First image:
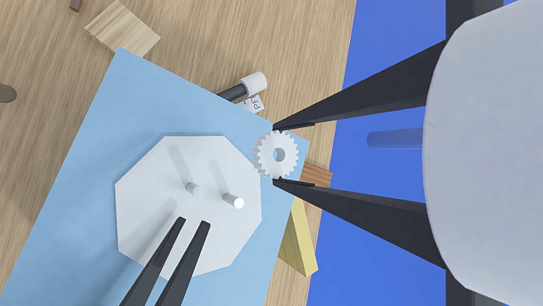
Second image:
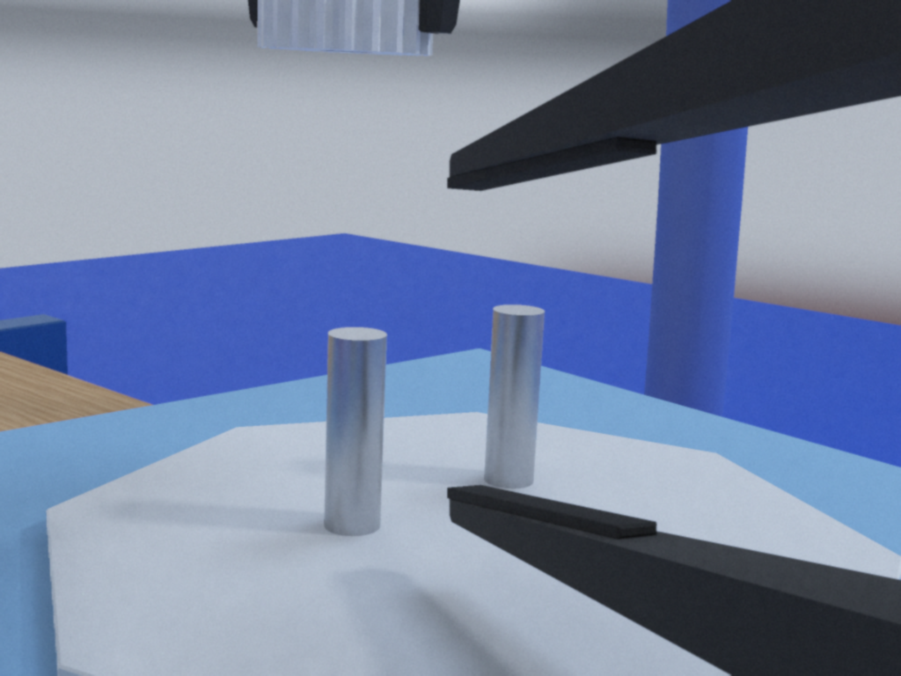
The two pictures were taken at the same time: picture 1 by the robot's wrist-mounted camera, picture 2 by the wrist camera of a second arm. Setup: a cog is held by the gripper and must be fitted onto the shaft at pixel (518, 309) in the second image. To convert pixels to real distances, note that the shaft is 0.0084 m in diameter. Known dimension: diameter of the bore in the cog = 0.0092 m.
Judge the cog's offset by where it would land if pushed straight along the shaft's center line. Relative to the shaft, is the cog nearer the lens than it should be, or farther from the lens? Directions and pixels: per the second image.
Farther
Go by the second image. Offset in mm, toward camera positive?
-23.5 mm
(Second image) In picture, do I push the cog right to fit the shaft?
Yes
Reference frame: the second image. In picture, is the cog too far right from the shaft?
No
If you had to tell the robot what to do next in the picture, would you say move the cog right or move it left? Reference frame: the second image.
I'd say move it right.
